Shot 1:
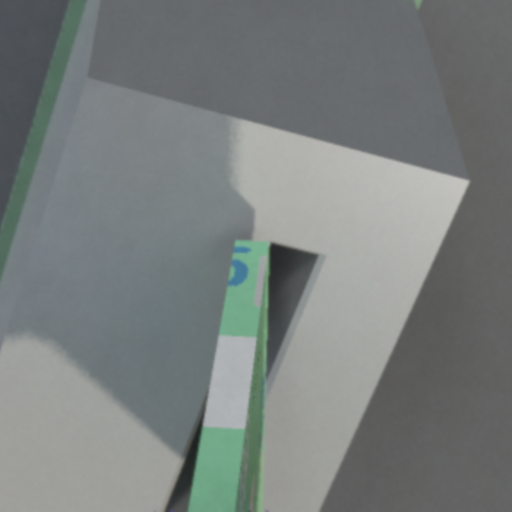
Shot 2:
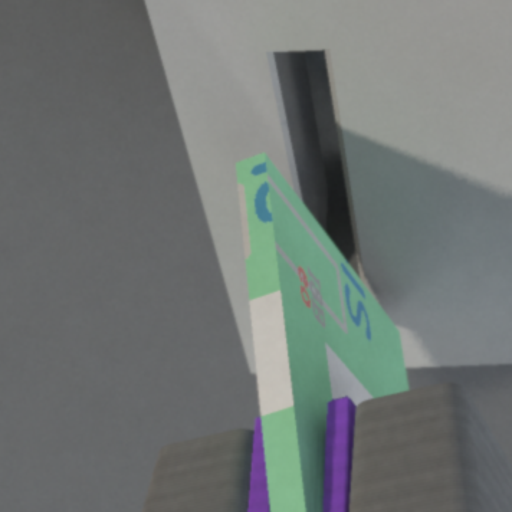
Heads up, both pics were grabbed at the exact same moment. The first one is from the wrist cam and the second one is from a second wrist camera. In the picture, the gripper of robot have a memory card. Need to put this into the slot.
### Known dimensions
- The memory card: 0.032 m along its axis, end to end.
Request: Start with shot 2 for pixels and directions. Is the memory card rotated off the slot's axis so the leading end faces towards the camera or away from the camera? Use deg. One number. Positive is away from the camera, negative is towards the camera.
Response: -4

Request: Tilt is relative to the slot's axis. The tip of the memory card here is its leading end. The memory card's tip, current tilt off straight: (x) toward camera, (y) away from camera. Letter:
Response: x

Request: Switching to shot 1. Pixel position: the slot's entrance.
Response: [236, 397]

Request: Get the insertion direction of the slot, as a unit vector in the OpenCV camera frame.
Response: [-0.02, -0.40, 0.92]

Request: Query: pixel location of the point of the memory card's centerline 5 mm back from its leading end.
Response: [243, 452]

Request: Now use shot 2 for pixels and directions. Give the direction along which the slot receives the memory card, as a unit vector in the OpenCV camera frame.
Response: [-0.02, -0.85, 0.53]

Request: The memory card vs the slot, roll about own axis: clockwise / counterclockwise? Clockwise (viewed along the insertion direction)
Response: Counterclockwise

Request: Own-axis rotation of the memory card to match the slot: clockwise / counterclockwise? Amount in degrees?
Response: Clockwise, 17 degrees

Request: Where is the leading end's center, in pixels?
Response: [325, 253]

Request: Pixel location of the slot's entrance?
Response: [323, 194]

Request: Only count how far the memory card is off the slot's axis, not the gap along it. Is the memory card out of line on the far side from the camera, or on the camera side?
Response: On the far side from the camera, 2.6 mm.

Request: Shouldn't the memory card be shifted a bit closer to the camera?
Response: Yes

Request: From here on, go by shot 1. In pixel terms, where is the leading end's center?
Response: [249, 403]

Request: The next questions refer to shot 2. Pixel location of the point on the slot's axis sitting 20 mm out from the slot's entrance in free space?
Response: [311, 422]

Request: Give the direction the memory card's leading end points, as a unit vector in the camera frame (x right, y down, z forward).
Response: [-0.15, -0.88, 0.45]

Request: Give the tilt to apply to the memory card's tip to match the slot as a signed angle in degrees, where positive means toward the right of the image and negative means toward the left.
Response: +8°

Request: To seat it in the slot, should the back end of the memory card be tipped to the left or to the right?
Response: left

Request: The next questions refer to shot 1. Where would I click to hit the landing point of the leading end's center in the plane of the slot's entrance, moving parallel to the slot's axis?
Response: [248, 368]

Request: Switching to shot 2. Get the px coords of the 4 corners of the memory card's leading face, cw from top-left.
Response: [235, 160], [264, 149], [399, 329], [375, 337]

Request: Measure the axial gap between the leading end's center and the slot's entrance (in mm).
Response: 3.4 mm

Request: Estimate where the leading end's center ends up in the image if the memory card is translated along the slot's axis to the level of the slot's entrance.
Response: [327, 219]

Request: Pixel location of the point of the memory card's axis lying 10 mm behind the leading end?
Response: [341, 369]
